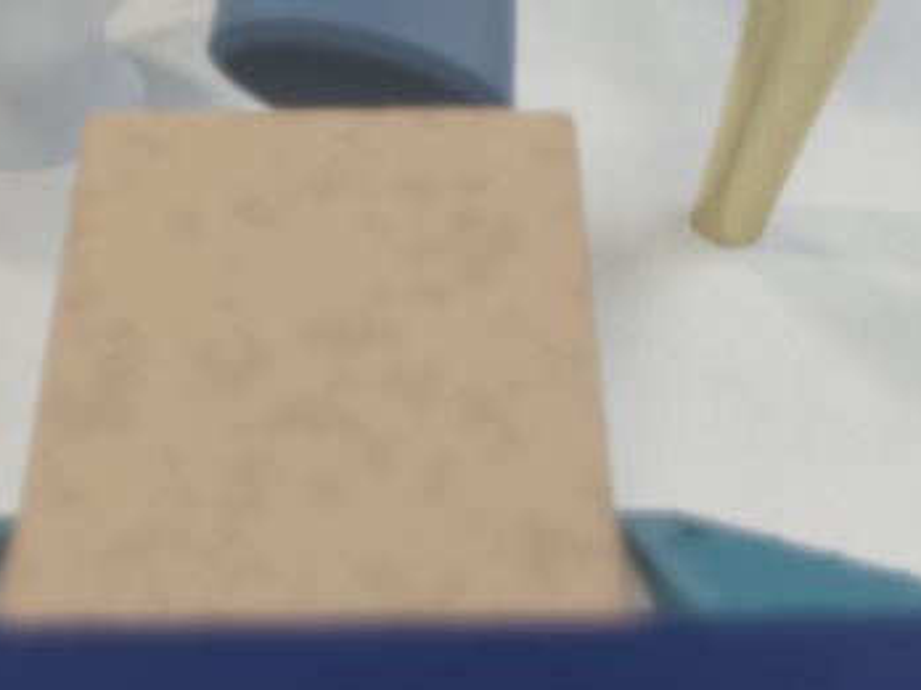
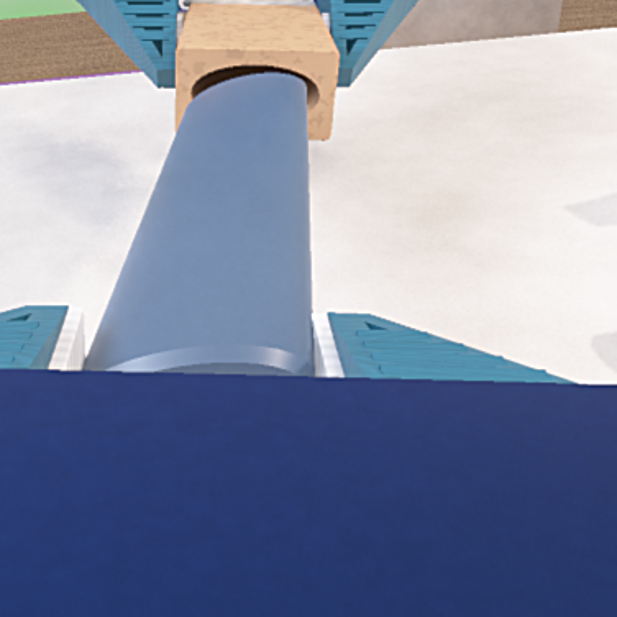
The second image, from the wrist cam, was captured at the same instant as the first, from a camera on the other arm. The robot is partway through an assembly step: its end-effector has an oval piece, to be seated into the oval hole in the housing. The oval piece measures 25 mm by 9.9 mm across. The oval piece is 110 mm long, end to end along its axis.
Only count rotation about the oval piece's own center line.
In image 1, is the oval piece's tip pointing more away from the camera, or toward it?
Toward
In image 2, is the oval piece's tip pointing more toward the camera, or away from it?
Away
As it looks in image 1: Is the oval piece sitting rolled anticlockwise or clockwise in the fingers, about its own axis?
Clockwise
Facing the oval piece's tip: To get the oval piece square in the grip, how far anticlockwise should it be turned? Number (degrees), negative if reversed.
15
